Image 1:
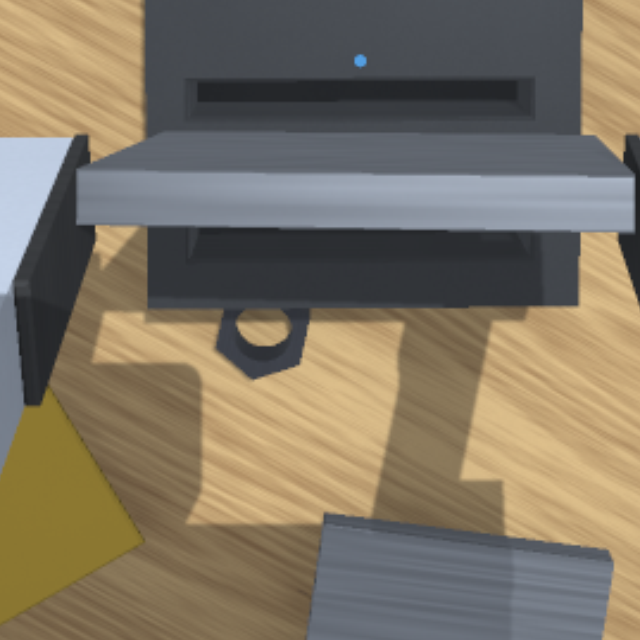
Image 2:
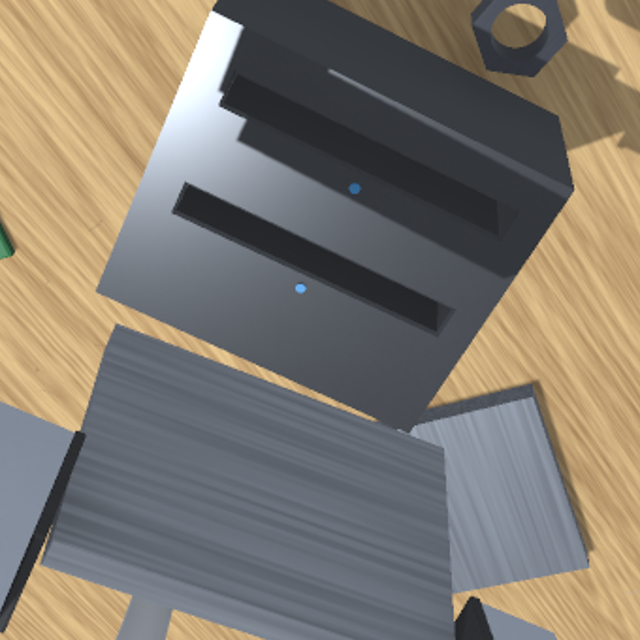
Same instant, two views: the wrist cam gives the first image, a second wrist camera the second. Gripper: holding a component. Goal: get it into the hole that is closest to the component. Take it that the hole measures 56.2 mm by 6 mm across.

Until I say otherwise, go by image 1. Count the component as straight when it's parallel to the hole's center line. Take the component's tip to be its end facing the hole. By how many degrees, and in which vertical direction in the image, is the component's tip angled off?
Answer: 5° down

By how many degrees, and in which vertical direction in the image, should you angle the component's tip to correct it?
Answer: 5° up

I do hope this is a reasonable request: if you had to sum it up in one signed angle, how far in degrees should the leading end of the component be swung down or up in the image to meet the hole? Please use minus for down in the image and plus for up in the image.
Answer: +5°

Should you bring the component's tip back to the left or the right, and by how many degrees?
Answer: The left, 6°

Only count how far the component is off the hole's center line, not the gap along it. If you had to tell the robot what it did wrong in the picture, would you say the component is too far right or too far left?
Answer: I'd say it's too far right.

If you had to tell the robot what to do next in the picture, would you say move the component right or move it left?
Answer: I'd say move it left.
